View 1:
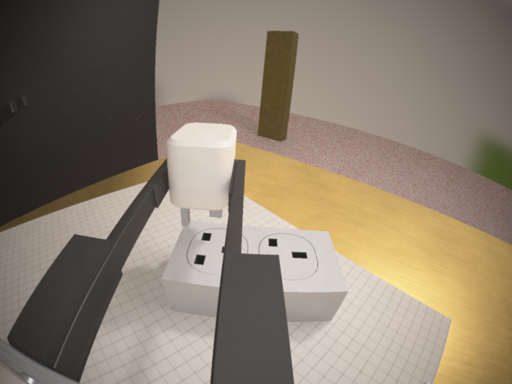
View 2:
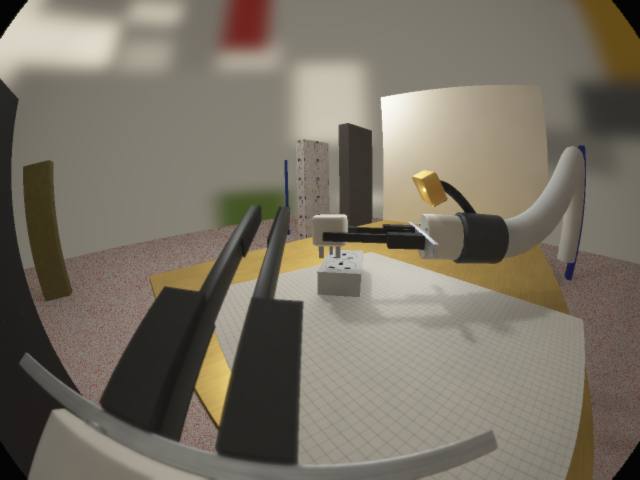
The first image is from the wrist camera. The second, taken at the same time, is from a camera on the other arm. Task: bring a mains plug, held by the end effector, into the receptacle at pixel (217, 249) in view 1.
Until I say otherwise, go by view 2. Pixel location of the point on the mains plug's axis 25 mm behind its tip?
(330, 238)

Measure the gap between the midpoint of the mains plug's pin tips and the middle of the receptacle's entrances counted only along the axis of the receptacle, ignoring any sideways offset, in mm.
16.9

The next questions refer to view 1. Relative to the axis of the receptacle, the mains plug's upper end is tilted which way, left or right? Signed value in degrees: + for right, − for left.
1

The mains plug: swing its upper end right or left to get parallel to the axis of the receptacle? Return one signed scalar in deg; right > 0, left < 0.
-1

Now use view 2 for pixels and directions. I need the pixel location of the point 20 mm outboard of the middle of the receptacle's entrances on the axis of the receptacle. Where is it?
(340, 251)

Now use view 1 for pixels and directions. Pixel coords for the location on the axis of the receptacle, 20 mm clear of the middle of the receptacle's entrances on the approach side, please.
(217, 224)

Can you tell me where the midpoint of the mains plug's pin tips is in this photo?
(204, 215)

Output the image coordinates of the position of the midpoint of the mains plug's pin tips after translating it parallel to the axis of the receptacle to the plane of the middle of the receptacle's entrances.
(205, 235)

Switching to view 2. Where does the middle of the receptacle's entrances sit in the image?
(340, 265)

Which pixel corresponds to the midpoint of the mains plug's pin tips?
(330, 256)

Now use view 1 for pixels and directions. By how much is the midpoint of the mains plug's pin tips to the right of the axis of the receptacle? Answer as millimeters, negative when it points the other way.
-8.0

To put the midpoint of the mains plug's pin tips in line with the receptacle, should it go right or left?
Right

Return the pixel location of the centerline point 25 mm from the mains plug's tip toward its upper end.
(204, 179)

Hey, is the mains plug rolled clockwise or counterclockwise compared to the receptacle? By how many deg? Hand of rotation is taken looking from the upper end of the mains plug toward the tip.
2° counterclockwise

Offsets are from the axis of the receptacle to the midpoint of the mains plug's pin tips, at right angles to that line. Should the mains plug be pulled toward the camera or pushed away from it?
pulled

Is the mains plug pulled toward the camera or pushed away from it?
pushed

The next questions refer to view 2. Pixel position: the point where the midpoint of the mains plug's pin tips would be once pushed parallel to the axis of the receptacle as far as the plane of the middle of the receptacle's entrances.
(330, 267)

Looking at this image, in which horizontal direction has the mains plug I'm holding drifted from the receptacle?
To the left.
